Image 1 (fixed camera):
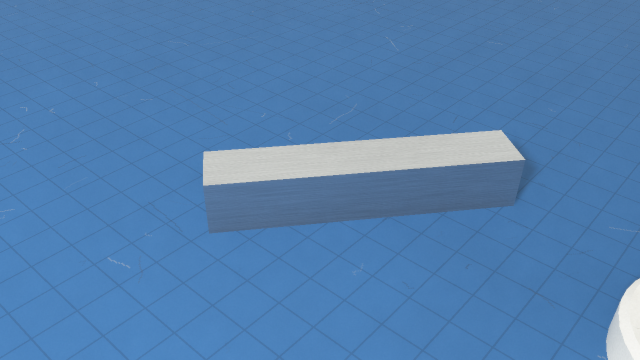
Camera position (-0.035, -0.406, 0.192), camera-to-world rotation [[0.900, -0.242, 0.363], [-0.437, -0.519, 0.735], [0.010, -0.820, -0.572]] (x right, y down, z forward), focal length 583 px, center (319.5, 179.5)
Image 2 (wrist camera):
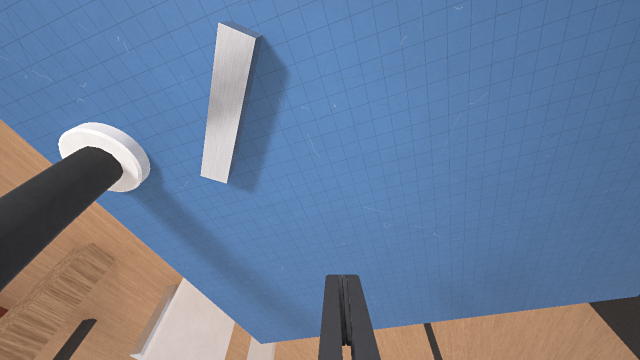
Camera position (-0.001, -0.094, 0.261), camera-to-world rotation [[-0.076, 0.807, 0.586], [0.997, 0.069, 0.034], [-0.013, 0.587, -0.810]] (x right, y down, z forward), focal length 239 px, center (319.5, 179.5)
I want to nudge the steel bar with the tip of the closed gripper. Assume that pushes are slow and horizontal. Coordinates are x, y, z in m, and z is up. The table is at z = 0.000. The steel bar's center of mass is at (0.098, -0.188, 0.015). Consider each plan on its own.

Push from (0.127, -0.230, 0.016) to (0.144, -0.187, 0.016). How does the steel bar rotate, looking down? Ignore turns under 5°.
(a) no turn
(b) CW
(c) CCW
c

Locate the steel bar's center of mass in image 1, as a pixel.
(362, 179)

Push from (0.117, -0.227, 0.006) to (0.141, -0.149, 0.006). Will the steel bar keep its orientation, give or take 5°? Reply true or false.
false

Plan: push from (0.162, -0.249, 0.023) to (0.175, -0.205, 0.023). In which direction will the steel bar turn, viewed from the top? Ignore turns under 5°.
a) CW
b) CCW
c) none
b

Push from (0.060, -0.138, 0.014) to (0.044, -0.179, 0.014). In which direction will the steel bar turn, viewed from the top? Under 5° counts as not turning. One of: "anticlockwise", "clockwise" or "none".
anticlockwise
